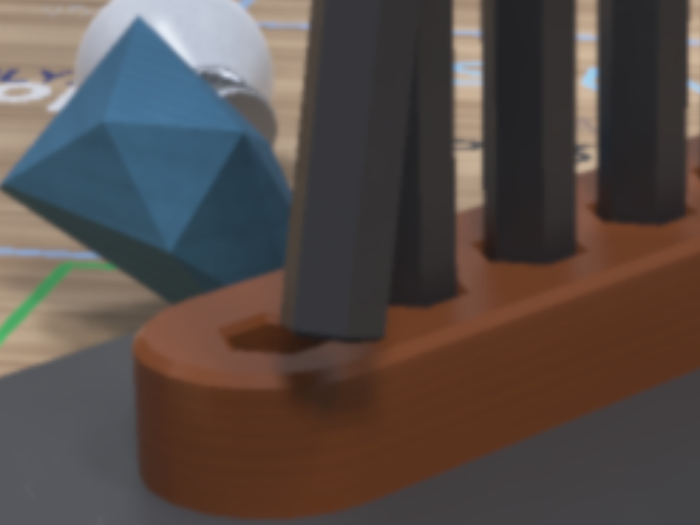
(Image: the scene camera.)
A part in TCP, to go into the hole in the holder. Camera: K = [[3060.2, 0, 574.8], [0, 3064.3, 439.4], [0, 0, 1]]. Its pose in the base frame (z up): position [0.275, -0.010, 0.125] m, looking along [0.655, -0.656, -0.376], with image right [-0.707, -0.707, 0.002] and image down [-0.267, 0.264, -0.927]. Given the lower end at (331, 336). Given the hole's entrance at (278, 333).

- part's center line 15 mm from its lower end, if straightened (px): (325, 154)

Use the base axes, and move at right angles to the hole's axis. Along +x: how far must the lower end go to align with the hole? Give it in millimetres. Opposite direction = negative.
14.1
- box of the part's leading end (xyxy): [287, 329, 375, 342]

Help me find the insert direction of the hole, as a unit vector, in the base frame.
[0.00, 0.00, -1.00]
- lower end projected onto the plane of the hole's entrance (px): (332, 394)
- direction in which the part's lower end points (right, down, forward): [-0.11, 0.98, 0.14]

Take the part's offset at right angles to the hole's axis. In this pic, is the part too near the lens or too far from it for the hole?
Too near

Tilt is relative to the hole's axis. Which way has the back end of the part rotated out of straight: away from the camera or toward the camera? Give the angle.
Away from the camera, 13°

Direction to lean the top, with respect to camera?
Toward the camera.
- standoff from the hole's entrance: 5.0 mm

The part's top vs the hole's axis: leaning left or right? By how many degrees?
right, 8°

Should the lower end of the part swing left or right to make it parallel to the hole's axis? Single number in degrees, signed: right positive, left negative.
8
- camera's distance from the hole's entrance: 26.0 cm

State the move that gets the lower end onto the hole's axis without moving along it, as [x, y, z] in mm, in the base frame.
[14.1, -6.1, 0.0]
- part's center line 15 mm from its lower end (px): (350, 147)

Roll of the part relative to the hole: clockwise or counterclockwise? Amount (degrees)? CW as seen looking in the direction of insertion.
0°

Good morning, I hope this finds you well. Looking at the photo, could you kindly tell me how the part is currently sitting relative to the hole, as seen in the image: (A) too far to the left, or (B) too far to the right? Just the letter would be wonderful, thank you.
B
